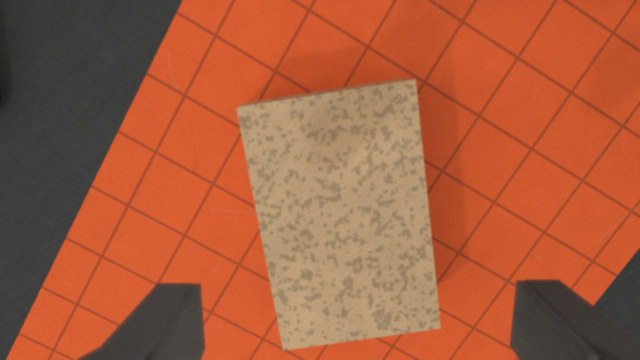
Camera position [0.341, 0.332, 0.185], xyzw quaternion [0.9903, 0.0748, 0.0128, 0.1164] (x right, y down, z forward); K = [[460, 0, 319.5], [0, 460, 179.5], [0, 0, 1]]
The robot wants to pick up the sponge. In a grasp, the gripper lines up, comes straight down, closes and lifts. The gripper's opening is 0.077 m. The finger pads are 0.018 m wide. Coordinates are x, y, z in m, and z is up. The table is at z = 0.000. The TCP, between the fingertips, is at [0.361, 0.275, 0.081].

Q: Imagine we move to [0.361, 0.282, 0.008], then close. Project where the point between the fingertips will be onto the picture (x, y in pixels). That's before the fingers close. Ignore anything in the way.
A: [345, 205]

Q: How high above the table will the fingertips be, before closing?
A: 0.008 m

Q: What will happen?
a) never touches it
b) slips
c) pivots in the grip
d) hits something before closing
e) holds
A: e

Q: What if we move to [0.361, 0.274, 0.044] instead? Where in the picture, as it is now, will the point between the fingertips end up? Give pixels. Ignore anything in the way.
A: [347, 261]

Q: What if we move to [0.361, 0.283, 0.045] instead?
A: [351, 236]

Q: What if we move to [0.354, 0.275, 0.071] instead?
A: [332, 291]

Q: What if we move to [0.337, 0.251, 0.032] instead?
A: [271, 296]

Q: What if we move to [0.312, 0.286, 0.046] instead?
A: [200, 205]
